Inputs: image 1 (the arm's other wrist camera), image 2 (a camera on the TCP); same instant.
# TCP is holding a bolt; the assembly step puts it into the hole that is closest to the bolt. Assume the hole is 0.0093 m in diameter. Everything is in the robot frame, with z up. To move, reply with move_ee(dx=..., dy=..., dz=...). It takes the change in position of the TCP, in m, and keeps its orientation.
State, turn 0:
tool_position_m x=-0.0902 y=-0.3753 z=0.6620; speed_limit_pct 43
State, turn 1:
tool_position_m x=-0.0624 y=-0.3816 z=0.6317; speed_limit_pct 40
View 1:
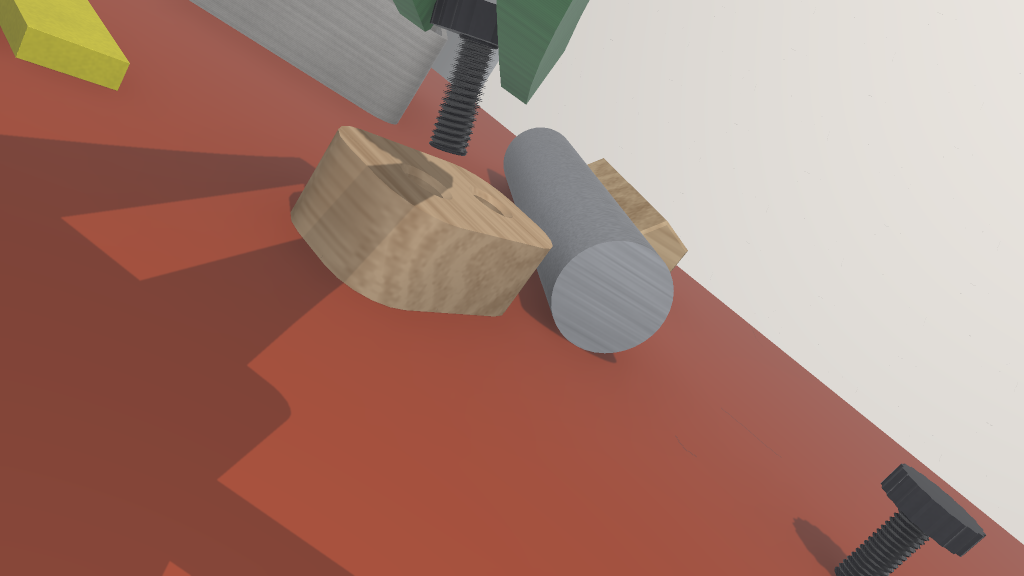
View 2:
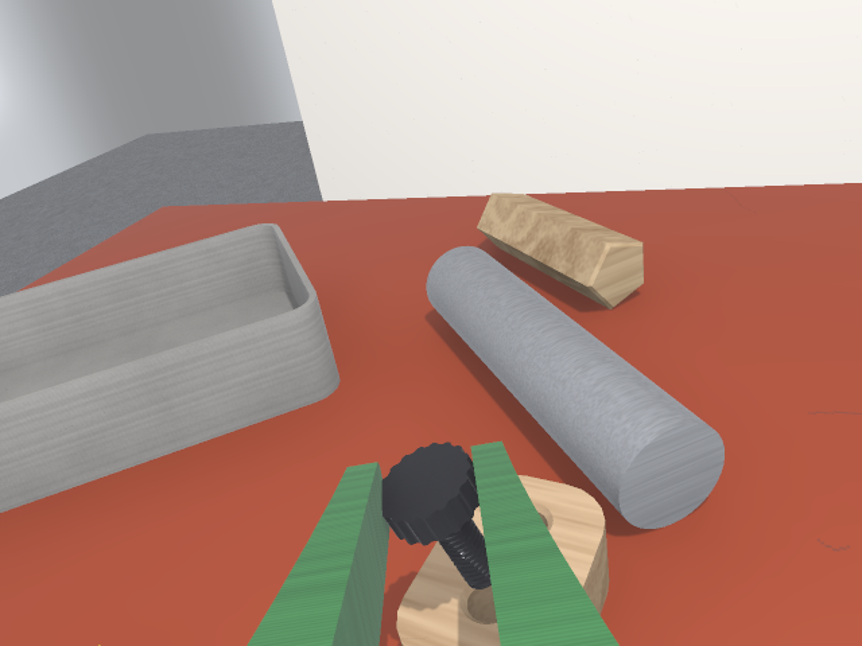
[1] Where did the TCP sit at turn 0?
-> x=-0.0902 y=-0.3753 z=0.6620
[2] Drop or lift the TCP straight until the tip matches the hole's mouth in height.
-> move_ee(dx=0.0000, dy=0.0000, dz=-0.0077)
